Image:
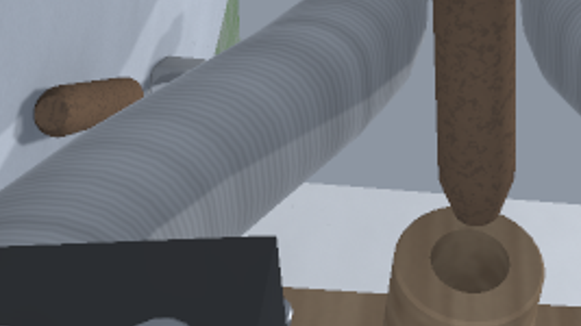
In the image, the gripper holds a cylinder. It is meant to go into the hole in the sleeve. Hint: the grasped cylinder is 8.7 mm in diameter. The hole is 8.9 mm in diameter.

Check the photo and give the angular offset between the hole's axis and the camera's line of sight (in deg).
43.8°
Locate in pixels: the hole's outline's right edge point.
x=509, y=268
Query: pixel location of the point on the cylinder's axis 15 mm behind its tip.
x=475, y=103
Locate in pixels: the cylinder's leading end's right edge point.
x=500, y=210
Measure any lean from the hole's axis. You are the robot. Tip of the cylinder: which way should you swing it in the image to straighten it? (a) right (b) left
b
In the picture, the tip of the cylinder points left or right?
right
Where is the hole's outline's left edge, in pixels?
x=430, y=252
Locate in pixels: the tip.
x=477, y=208
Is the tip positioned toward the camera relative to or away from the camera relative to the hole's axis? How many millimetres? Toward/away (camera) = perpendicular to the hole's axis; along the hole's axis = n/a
away, 5 mm
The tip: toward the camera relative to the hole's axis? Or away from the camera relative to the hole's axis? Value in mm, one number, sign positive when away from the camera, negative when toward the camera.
+5
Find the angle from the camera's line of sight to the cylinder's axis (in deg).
45.4°
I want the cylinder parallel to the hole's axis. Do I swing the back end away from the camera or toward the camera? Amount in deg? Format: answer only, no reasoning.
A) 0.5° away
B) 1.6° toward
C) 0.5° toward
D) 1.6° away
D
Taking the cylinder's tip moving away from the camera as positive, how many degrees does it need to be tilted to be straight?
-1.6°
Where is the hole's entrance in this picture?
x=470, y=260
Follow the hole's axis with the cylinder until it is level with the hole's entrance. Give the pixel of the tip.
x=474, y=225
